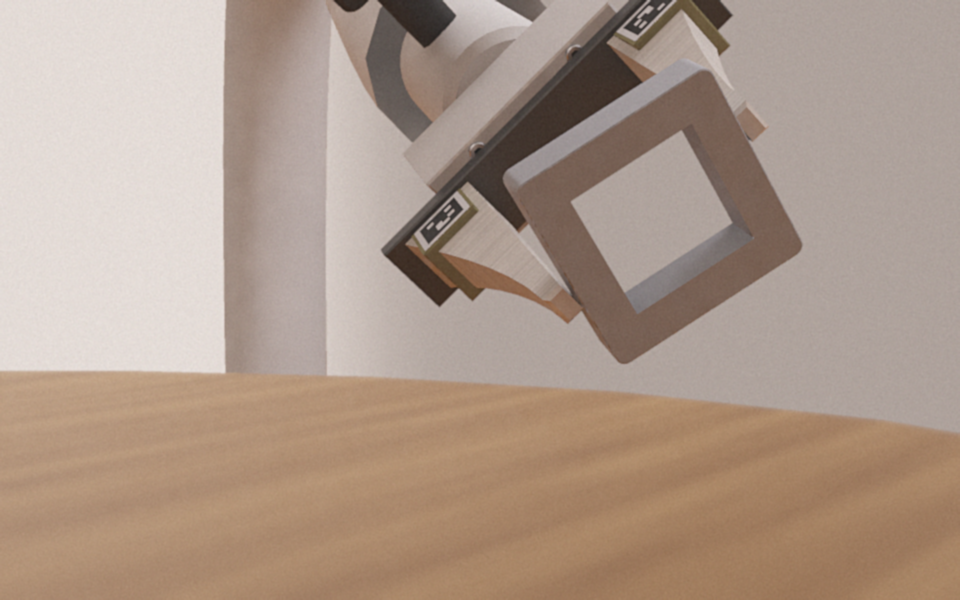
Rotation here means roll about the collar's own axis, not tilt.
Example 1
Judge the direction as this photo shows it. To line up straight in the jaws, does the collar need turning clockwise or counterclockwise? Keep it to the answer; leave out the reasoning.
counterclockwise
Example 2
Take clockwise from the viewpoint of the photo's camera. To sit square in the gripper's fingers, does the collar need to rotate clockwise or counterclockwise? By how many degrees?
counterclockwise, 12.9 degrees
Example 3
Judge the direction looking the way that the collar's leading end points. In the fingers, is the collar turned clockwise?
no
